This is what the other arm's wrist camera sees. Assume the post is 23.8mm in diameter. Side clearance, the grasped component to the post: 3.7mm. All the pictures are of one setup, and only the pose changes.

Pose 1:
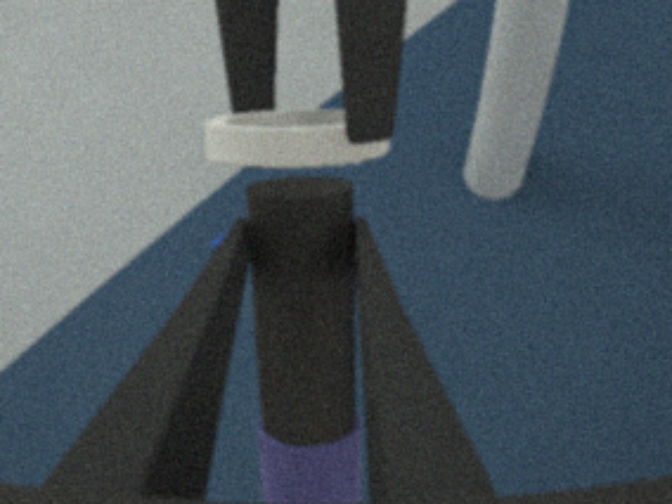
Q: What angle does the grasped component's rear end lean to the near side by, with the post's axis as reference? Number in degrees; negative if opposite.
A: 0
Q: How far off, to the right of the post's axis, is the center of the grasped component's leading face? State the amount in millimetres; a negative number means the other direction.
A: -0.2
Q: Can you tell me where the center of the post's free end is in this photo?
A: (299, 186)

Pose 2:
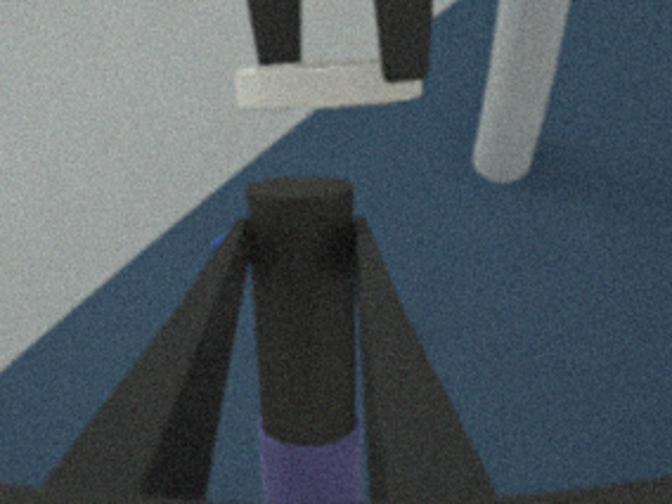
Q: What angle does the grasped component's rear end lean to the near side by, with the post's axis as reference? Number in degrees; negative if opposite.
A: 1
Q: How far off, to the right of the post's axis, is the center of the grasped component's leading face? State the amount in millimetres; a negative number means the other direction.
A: 7.1
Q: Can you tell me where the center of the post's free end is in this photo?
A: (299, 186)

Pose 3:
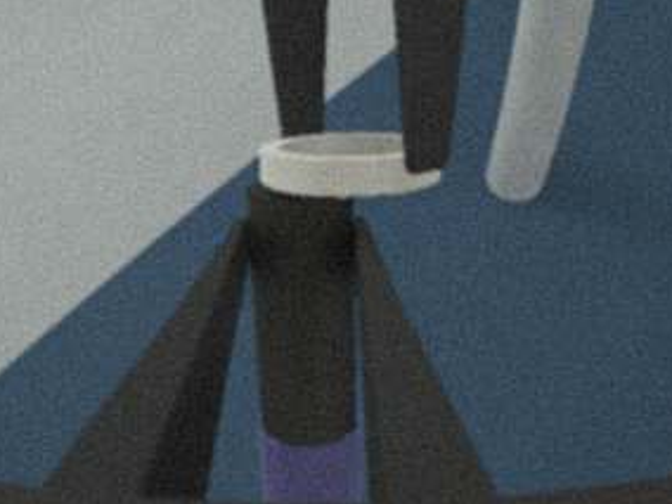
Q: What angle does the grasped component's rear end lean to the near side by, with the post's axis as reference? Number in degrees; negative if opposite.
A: 0
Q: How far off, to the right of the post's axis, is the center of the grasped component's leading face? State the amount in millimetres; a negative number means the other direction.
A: 11.3
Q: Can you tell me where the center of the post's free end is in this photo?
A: (299, 186)

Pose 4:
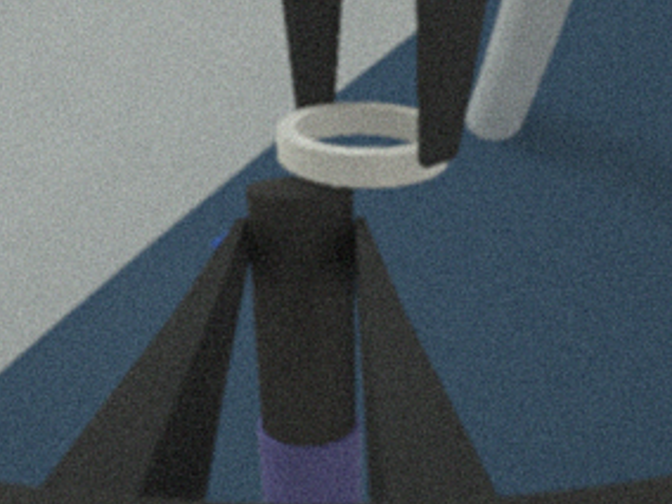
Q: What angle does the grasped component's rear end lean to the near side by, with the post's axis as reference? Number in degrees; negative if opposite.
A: 11
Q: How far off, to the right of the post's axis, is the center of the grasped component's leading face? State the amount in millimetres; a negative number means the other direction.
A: 14.5
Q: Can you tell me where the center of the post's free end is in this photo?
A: (299, 186)

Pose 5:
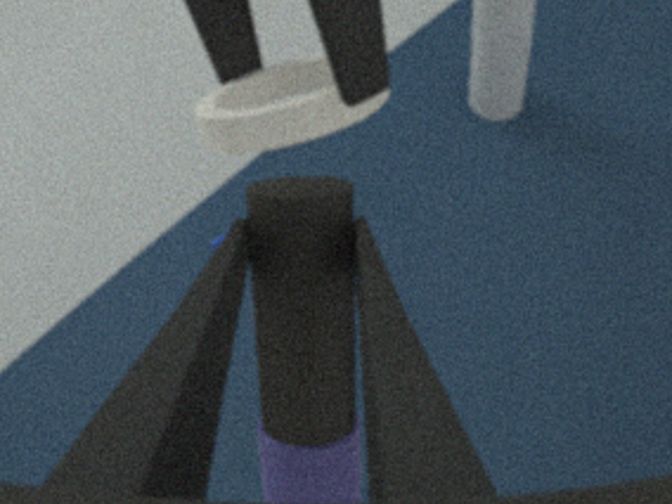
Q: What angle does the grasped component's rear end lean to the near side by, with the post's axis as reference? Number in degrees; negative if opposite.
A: 11
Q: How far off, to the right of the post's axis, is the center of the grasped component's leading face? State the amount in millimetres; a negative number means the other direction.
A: -0.3
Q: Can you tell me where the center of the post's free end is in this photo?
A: (299, 186)

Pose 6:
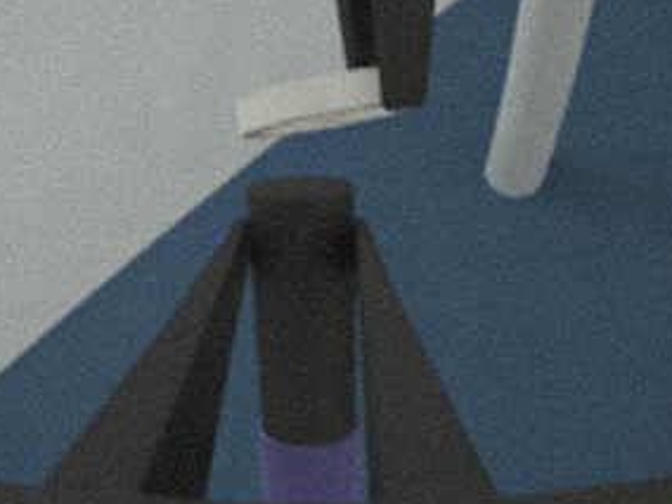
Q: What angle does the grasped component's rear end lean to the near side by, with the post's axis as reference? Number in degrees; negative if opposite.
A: -11
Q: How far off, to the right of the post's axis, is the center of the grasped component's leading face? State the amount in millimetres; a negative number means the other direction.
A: 7.3
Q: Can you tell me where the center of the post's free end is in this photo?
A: (299, 186)

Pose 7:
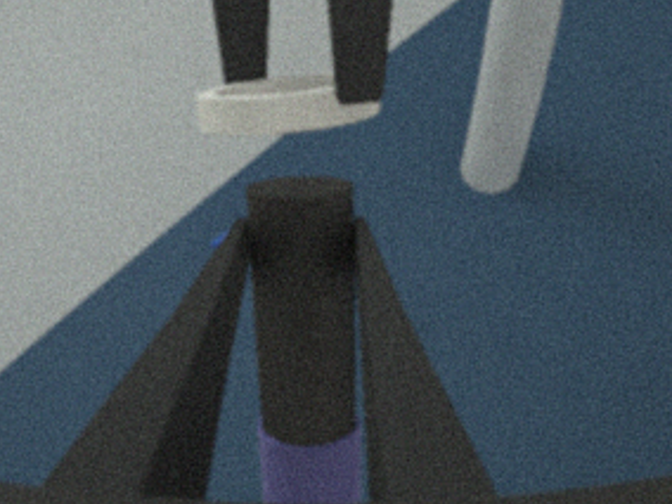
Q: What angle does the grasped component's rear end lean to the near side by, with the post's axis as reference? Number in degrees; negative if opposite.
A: 3
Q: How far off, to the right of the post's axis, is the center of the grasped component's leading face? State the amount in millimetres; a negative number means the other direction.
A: -1.7
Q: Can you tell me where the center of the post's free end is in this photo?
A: (299, 186)

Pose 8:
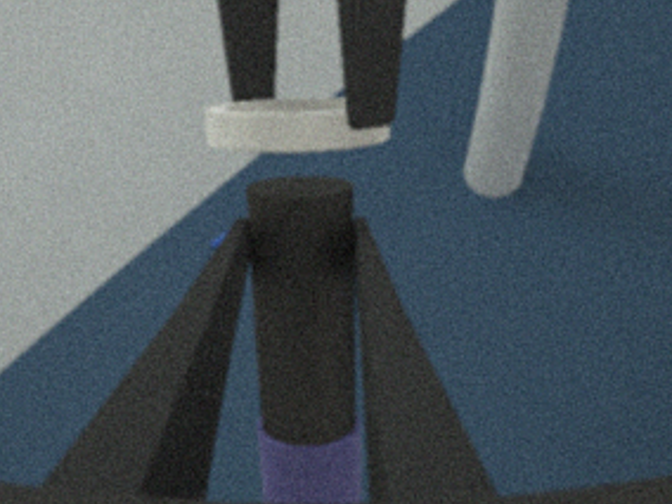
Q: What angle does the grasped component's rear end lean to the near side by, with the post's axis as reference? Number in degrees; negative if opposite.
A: 0
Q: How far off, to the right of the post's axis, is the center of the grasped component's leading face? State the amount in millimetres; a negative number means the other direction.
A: 0.0
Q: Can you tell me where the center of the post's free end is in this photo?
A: (299, 186)
